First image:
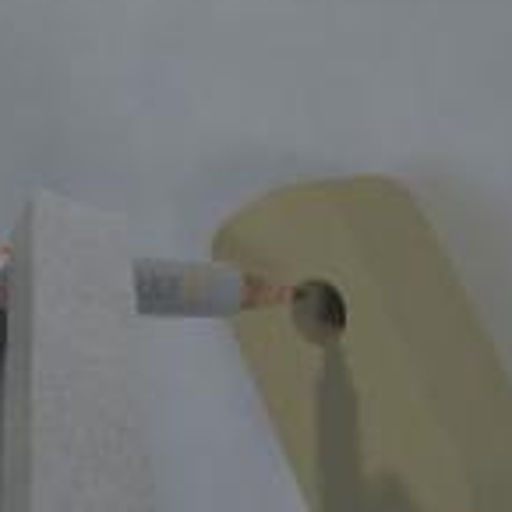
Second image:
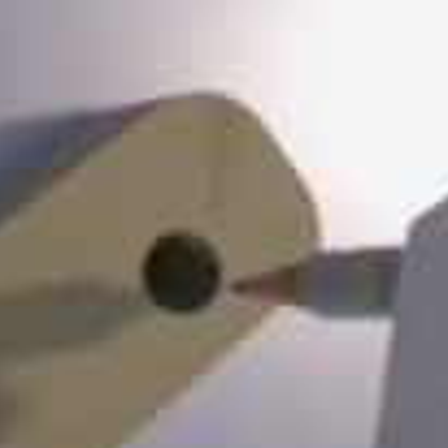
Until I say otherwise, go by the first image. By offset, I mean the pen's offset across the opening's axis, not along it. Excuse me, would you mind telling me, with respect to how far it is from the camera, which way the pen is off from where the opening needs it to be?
Too near the camera
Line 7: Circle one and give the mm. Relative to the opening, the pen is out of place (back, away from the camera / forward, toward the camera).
Forward, toward the camera, 3.6 mm
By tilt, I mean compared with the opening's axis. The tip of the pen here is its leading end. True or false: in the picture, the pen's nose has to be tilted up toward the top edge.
True
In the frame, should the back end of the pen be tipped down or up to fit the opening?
down
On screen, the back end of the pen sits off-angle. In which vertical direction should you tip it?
Down
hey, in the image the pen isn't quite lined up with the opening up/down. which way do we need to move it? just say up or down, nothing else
down
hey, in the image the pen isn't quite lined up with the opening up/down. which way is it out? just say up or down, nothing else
up
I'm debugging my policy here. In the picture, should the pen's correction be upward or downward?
Downward
